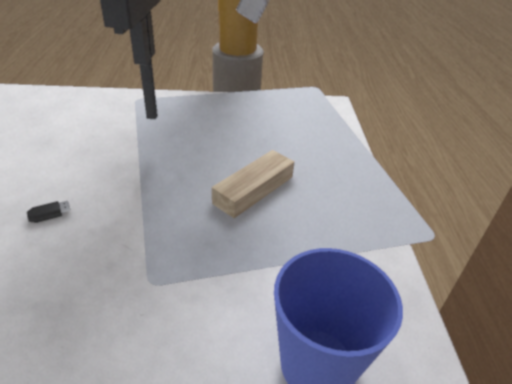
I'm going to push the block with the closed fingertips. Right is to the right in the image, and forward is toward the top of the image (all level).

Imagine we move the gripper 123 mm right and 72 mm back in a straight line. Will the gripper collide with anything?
No.
